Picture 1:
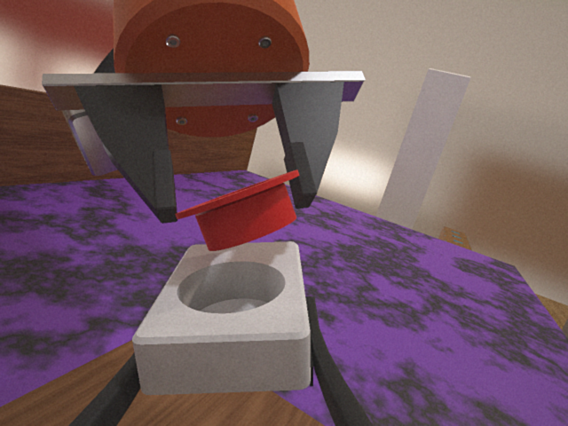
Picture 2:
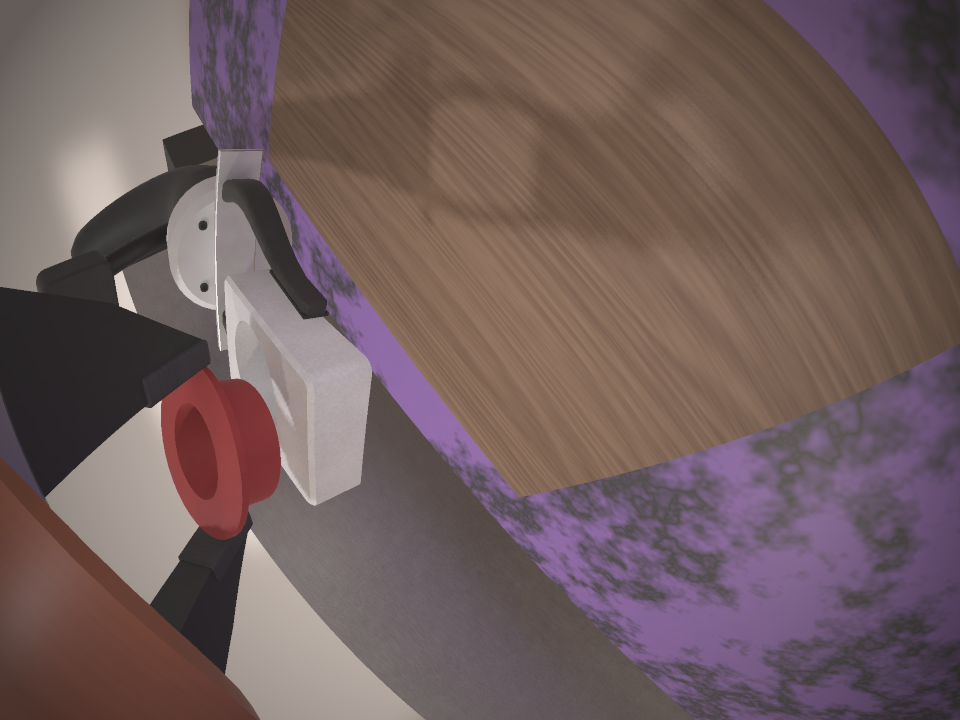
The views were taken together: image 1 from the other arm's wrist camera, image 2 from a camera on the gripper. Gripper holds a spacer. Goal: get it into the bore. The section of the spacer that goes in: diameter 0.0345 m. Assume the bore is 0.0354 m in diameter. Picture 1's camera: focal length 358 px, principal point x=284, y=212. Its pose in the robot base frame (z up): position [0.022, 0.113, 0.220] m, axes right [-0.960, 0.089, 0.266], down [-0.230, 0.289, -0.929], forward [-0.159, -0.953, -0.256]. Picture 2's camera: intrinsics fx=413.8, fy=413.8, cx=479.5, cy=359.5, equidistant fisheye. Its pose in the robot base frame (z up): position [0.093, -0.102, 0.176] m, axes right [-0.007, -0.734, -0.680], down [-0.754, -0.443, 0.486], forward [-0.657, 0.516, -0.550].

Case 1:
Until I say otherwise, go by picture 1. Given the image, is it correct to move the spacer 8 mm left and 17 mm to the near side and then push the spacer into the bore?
Not yet. Swing the spacer's back end 16 degrees right and 12 degrees to the near side, pivoting on its leading end. Then make that move, and guide it straight in.
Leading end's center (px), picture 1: x=252, y=232
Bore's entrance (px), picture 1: x=232, y=283
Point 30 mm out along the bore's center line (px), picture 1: x=225, y=196
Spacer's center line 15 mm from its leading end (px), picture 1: x=238, y=194
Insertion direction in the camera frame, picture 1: [0.03, 0.96, 0.29]
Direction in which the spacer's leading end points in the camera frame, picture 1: [0.33, 0.93, 0.12]
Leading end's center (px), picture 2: x=243, y=440
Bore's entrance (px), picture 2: x=253, y=377
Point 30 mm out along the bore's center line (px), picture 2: x=163, y=404
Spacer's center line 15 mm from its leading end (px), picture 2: x=198, y=451
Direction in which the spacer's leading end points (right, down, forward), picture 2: [0.42, -0.06, 0.91]
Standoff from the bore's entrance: 11 mm
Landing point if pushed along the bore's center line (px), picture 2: x=278, y=428
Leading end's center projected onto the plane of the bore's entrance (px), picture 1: x=254, y=260
